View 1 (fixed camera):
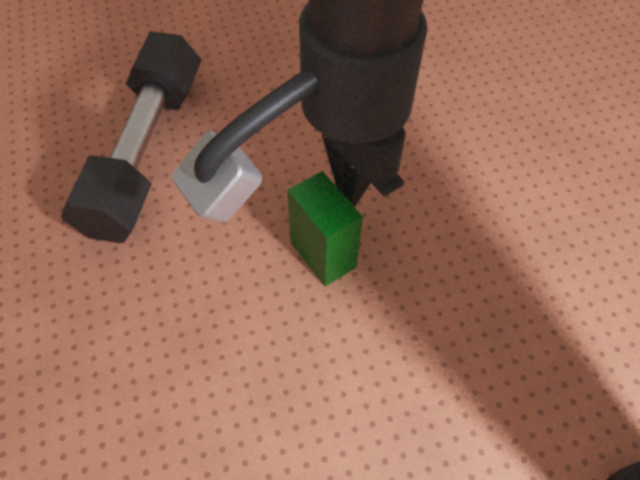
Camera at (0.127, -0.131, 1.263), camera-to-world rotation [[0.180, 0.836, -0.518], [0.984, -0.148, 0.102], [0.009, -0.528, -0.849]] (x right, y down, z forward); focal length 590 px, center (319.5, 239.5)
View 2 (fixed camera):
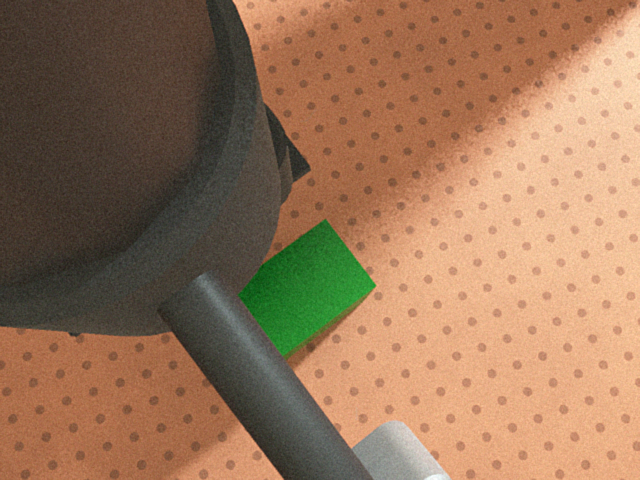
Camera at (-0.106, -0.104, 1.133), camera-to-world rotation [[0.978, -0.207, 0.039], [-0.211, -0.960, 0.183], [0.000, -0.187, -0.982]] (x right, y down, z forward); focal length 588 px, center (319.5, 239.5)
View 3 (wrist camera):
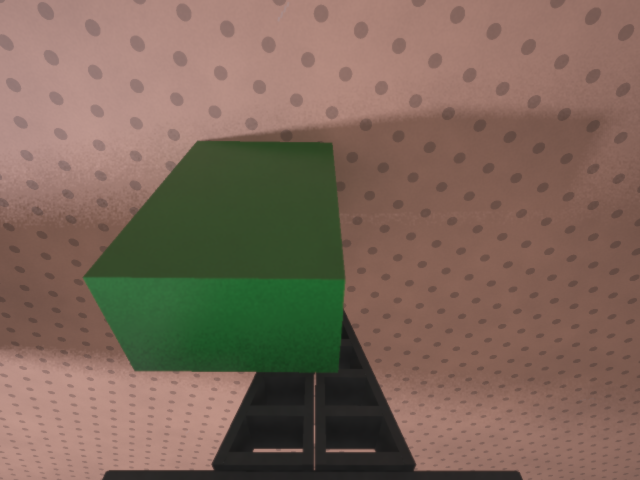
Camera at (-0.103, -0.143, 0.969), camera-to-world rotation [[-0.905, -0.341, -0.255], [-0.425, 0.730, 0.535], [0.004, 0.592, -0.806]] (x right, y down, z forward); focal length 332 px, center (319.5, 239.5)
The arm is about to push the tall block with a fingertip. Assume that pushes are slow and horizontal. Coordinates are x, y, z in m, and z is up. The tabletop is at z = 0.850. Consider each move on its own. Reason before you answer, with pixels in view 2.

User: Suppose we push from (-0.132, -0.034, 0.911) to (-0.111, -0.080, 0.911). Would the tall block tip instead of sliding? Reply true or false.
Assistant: Center of mass: (299, 300)
Path: (216, 187) to (292, 290)
The push is 0.061 m up, and the edge of the base is 0.015 m past the center of mass.
Tipping takes table friction over about 0.2, and most tables have more.
Answer: true

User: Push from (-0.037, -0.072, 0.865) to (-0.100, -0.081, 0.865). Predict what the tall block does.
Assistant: Center of mass: (299, 300)
Path: (451, 251) to (320, 297)
The line of the push goes through the center of mass.
That leaves almost no lever to turn it.
Answer: It slides along with almost no turn.
